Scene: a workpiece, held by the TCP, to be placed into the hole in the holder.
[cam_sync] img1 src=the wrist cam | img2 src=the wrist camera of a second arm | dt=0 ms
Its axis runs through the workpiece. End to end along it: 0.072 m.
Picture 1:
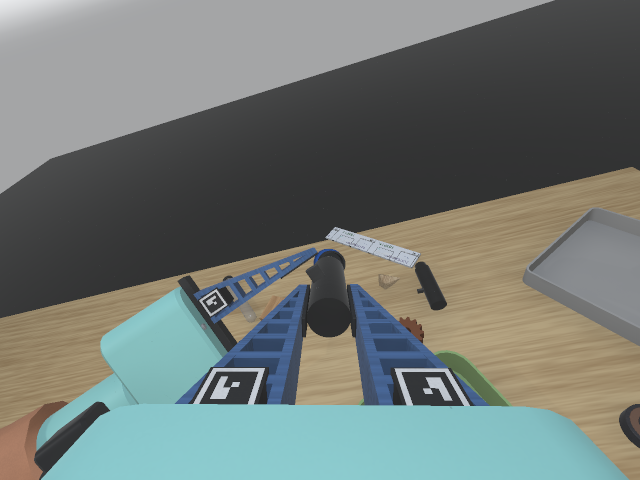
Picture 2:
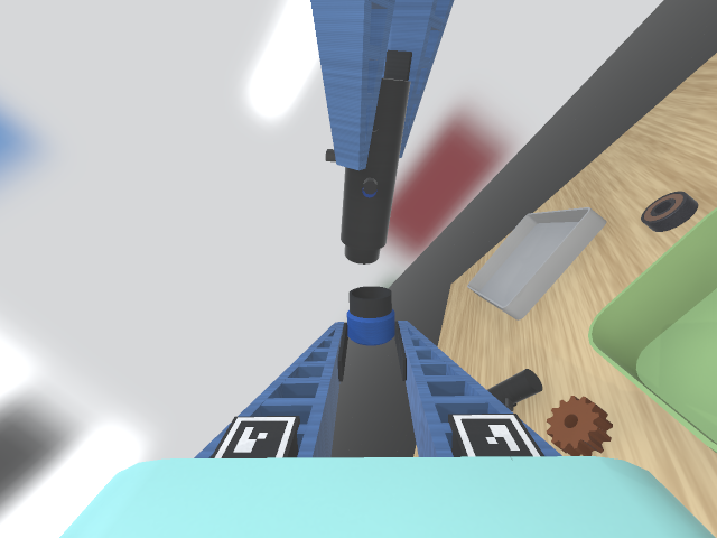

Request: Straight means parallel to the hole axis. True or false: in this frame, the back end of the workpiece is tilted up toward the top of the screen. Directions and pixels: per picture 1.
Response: False
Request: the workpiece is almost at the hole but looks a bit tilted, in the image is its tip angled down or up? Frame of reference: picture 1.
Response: its tip is angled up.
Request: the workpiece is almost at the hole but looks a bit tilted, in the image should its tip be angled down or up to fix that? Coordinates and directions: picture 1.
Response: its tip should be angled down.
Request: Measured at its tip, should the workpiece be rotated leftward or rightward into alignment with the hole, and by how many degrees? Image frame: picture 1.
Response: Leftward, 10°
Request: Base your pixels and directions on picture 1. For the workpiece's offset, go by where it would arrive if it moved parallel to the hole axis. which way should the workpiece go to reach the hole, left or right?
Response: right
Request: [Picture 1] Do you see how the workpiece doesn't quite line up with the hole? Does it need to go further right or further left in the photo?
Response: It needs to go further right.
